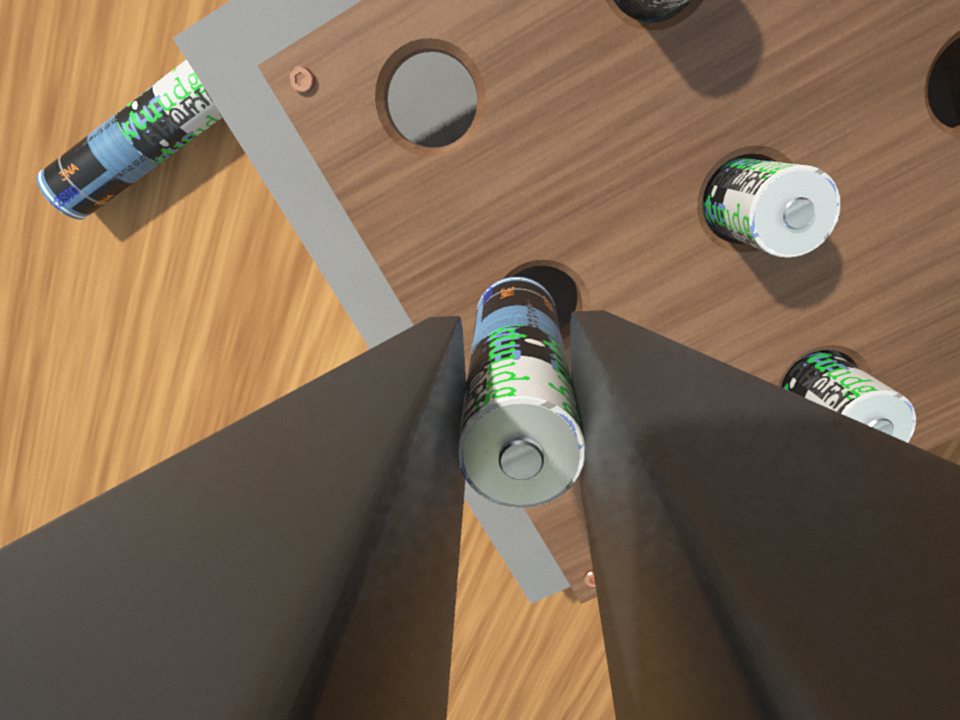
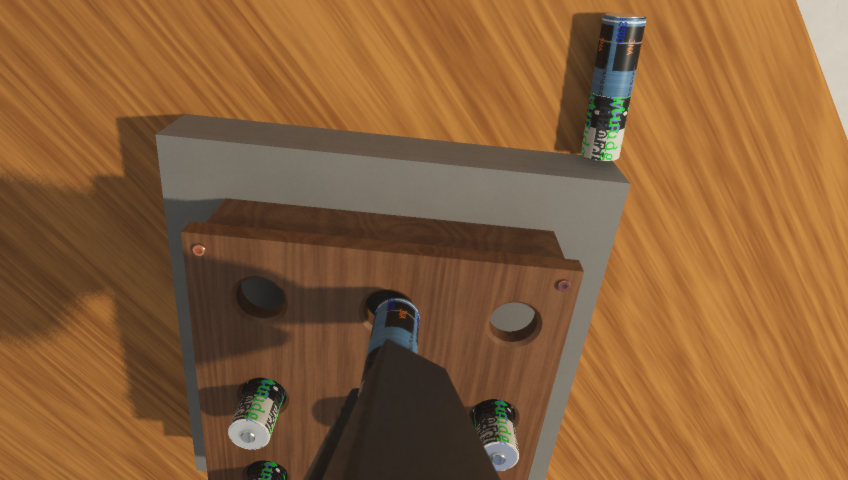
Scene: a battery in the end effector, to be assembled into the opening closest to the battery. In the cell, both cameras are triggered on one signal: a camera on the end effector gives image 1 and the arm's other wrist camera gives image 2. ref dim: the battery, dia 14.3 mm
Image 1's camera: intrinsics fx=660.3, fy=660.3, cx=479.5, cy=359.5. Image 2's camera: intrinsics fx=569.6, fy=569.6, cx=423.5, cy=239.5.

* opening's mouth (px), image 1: (541, 309)
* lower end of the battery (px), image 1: (516, 314)
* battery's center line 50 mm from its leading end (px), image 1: (521, 455)
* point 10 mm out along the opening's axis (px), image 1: (547, 323)
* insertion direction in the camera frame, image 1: [-0.02, -0.33, 0.94]
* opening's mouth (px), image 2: (387, 312)
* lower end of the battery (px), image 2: (397, 316)
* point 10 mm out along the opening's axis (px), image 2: (384, 331)
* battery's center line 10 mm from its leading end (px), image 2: (394, 333)
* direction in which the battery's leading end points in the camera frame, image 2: [0.03, -0.40, 0.92]
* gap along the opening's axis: 7.6 mm
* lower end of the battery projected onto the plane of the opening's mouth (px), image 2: (398, 303)
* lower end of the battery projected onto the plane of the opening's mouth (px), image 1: (513, 304)

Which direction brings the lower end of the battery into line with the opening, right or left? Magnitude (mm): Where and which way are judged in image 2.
left, 3.4 mm

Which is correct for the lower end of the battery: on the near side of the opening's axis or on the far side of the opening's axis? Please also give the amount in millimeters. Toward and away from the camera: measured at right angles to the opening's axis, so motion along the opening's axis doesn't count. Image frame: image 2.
near side, 4.3 mm

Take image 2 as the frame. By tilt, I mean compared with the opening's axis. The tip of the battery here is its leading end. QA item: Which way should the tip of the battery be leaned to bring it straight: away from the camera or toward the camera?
The tip should be leaned 4° toward the camera.

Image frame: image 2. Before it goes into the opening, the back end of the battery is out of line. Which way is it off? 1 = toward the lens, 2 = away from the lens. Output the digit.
1

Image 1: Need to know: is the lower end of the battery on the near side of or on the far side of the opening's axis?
near side

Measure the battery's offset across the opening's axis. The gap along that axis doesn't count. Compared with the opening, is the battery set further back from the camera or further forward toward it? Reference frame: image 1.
Further forward
